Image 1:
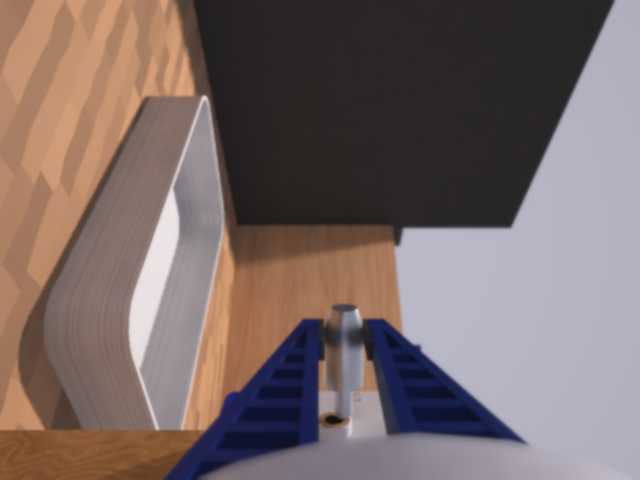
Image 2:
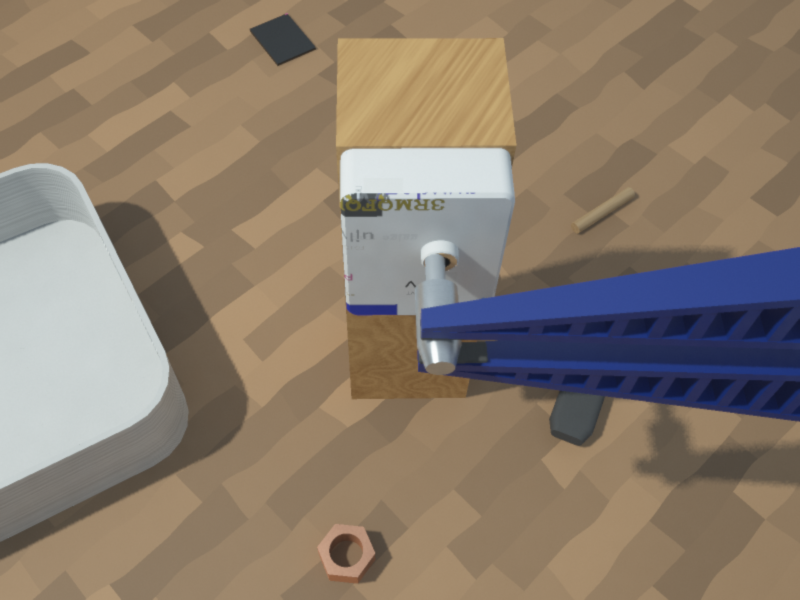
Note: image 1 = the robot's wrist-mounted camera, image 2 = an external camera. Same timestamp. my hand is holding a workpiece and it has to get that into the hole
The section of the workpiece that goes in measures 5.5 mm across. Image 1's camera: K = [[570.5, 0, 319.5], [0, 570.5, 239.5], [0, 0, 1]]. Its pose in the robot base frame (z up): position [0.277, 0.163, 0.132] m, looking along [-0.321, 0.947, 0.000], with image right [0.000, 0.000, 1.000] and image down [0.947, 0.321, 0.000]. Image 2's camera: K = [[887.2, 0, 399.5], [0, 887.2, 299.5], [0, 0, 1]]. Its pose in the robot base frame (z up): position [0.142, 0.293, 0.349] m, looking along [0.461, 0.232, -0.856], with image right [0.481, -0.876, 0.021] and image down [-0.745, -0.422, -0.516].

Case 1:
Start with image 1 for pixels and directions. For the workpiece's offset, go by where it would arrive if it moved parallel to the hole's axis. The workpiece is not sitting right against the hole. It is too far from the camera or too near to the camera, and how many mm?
Too far from the camera, by 1.9 mm.
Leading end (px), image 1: (343, 416)
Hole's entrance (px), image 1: (334, 419)
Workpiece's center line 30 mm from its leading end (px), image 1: (344, 324)
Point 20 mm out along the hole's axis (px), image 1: (334, 358)
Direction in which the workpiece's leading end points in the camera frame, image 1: [0.00, 0.98, 0.20]
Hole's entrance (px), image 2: (440, 262)
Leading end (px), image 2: (434, 257)
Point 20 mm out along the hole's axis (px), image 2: (443, 323)
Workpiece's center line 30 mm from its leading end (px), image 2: (439, 350)
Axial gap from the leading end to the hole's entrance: 0.1 mm
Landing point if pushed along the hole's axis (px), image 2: (434, 256)
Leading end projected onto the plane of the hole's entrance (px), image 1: (343, 416)
